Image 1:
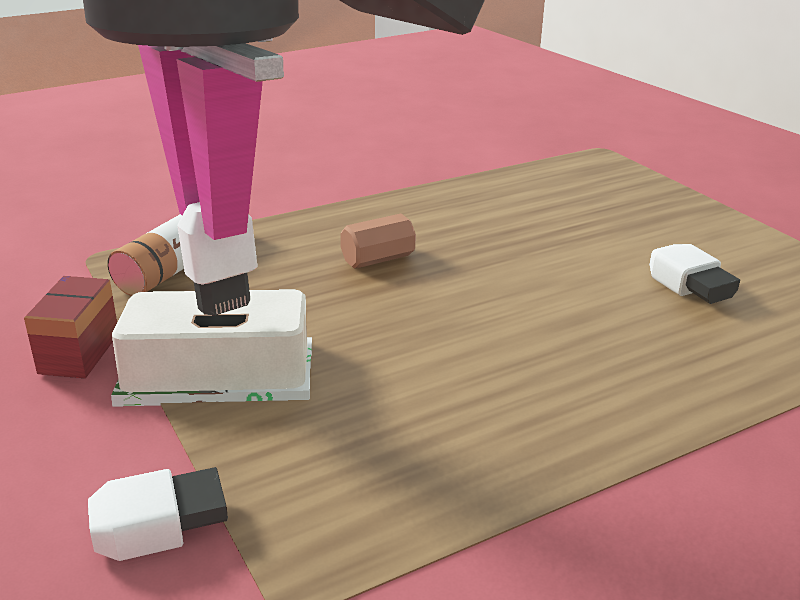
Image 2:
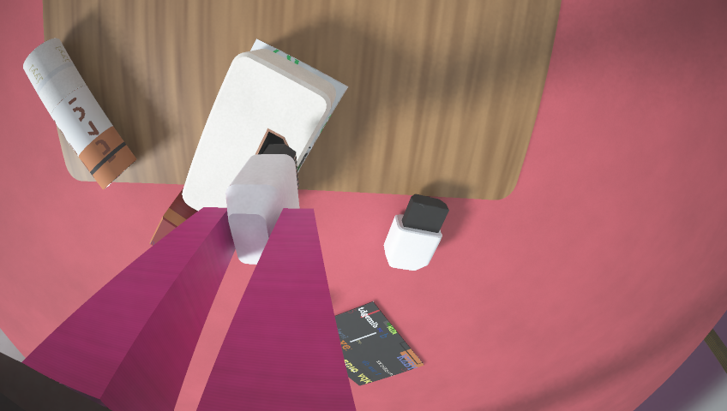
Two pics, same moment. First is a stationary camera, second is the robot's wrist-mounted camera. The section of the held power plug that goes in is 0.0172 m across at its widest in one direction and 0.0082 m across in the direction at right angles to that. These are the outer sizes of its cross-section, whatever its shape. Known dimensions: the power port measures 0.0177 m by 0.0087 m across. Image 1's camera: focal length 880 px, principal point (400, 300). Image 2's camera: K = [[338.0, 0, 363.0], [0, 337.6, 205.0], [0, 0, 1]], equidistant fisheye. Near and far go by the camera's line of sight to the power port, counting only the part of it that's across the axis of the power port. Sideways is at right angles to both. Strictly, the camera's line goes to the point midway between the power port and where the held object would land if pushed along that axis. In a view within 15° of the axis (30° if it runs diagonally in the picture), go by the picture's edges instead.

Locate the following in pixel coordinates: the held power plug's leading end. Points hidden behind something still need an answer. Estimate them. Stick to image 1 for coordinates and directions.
(226, 306)
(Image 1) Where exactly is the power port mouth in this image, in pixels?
(219, 320)
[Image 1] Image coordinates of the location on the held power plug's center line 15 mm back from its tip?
(220, 265)
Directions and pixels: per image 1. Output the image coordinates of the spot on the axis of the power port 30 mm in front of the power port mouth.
(212, 240)
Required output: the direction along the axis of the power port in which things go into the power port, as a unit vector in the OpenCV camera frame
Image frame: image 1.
[-0.01, 0.90, 0.43]
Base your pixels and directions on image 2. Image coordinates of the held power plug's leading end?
(285, 169)
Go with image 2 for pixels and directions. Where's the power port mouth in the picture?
(269, 158)
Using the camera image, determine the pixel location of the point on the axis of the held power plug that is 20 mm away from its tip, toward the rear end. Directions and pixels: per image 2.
(268, 202)
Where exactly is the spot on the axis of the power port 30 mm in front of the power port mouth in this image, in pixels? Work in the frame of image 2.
(241, 201)
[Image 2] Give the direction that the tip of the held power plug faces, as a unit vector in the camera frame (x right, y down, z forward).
[0.02, -0.53, 0.85]
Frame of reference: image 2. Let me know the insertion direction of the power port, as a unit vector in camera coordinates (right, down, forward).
[0.00, -0.49, 0.87]
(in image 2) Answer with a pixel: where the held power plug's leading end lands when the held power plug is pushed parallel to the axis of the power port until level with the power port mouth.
(290, 158)
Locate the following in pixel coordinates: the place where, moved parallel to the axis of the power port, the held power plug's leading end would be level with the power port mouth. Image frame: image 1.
(228, 329)
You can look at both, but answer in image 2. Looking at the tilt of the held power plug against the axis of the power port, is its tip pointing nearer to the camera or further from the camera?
Nearer
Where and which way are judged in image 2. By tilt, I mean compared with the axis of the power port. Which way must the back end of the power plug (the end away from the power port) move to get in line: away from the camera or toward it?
Toward it
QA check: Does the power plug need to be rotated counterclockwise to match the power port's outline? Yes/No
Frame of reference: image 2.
No
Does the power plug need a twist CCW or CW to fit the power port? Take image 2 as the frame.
It needs a 31° twist CW.
